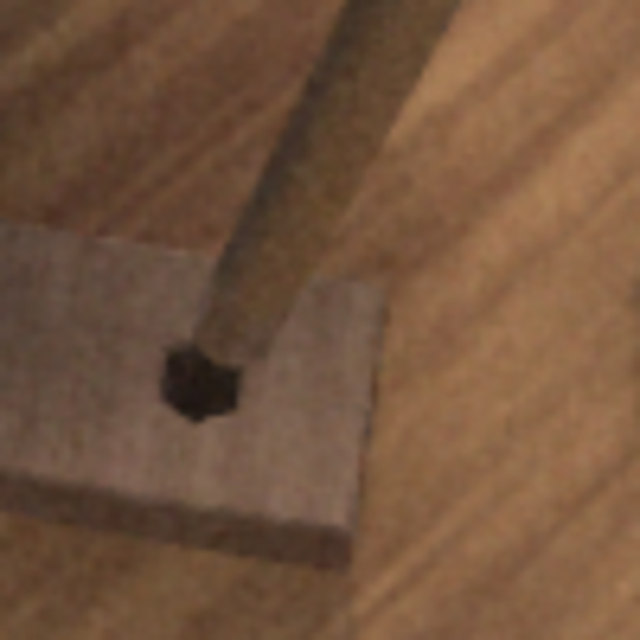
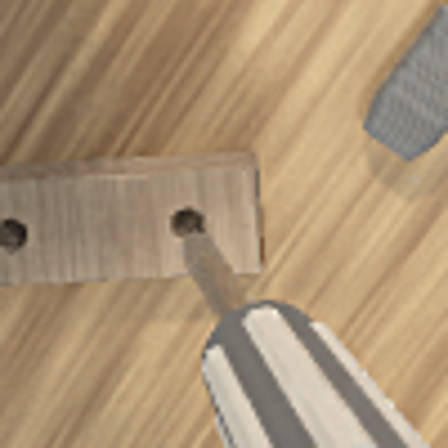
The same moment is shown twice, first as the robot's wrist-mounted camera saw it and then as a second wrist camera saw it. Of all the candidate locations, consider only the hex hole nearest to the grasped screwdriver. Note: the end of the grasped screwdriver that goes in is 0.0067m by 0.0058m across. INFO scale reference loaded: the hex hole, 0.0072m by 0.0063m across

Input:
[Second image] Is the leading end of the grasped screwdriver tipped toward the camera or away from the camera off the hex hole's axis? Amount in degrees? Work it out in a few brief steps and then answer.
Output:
Leading end at [196, 246]
50 mm back along its center line: [233, 309]
If it were straight, that would be at [166, 356]
The difference has a component of 58.9 px toward the camera
At about 5.97 px/mm, that's 58.9 / 5.97 = 9.9 mm
Its rear end leans asin(9.9 / 50) = 11° that way, so its leading end points away from the camera
Answer: 11° away

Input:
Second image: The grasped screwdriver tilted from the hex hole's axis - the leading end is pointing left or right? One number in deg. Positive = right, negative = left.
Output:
-9

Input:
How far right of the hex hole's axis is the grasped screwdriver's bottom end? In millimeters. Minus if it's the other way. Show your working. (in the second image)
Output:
Leading end at [196, 246], hex hole at [188, 226]
Gap along the axis ≈ 12.2 mm
Pushed straight in, it lands at [201, 225]
Its miss has a component of 12.4 px right
Scale that way ≈ 5.09 px/mm
Offset = 12.4 / 5.09 = 2.4 mm
Answer: 2.4
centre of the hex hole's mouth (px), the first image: [200, 381]
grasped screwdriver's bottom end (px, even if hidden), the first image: [229, 334]
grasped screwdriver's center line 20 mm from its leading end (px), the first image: [289, 218]
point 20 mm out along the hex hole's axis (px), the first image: [192, 292]
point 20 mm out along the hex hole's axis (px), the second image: [178, 262]
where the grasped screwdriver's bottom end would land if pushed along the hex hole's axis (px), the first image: [232, 386]

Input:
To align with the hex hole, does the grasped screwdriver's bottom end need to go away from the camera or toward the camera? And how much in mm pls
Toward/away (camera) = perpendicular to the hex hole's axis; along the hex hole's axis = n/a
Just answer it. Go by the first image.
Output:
0.6 mm away
